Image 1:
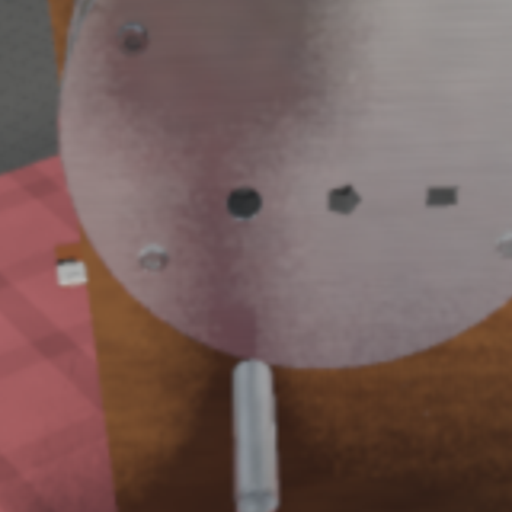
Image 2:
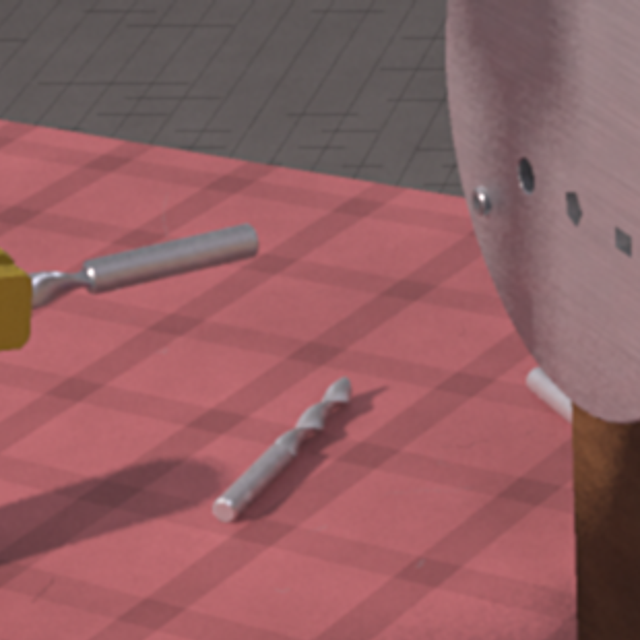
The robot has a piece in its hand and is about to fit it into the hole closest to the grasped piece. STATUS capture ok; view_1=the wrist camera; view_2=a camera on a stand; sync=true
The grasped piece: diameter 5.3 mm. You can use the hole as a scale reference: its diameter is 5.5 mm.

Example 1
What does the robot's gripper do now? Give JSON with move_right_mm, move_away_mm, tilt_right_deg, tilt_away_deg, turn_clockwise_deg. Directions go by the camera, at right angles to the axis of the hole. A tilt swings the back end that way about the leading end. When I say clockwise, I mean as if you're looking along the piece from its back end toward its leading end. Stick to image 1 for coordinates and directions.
{"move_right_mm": -0.1, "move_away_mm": -0.1, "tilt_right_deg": 0, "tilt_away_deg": 0, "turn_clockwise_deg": 0}
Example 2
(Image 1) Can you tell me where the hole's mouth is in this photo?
(244, 203)
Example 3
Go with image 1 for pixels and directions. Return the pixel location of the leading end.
(252, 374)
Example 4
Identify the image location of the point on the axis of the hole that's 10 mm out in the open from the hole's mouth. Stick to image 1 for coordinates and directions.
(245, 237)
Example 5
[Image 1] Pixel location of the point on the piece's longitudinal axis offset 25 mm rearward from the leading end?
(257, 494)
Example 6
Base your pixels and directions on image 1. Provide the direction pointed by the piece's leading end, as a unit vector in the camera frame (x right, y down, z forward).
[-0.04, -0.71, 0.70]
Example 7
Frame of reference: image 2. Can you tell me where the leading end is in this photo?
(253, 239)
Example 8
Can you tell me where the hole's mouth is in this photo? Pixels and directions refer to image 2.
(526, 175)
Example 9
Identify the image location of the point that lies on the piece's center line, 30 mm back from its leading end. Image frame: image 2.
(64, 283)
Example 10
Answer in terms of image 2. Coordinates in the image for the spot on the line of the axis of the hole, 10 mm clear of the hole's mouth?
(466, 189)
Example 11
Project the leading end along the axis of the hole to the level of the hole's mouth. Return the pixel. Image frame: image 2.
(526, 176)
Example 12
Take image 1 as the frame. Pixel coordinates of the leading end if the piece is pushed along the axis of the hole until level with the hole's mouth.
(245, 204)
